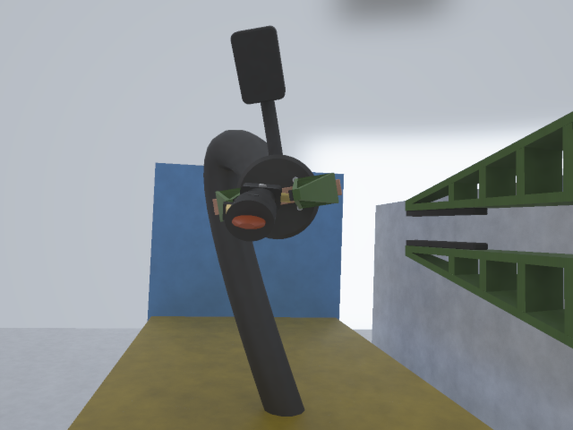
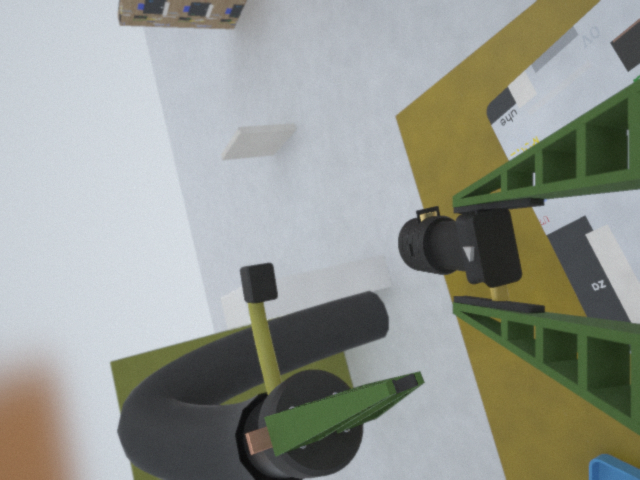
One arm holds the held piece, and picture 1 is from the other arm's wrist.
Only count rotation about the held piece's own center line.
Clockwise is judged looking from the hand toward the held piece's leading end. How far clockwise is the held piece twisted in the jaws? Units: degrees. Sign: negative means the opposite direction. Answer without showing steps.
-13.3

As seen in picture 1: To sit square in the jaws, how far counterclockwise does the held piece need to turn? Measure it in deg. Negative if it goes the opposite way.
13.3

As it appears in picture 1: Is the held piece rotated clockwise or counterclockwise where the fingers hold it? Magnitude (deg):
13.3° clockwise
